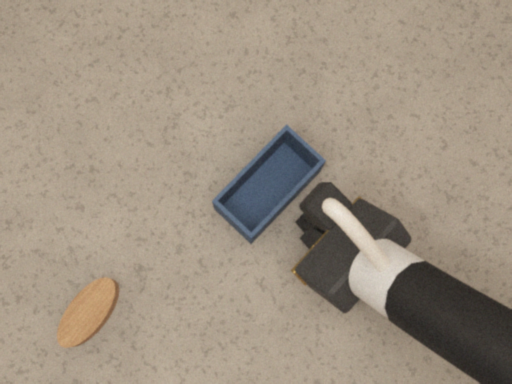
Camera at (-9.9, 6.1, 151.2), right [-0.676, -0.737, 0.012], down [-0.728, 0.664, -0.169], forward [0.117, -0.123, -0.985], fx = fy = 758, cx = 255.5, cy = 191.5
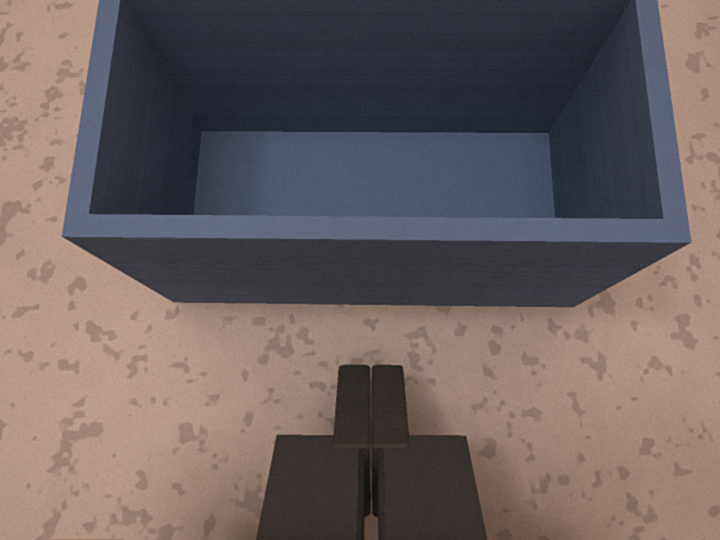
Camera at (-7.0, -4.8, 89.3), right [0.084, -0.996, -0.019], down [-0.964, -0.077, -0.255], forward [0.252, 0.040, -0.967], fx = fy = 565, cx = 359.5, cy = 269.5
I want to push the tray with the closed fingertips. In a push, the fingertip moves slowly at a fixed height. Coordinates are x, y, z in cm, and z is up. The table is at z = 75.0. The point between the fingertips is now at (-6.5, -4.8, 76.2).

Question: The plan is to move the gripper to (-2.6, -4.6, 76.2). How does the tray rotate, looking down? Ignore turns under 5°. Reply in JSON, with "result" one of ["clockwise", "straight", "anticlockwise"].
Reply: {"result": "straight"}

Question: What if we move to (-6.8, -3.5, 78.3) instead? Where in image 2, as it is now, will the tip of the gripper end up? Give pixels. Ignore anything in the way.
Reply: (305, 401)
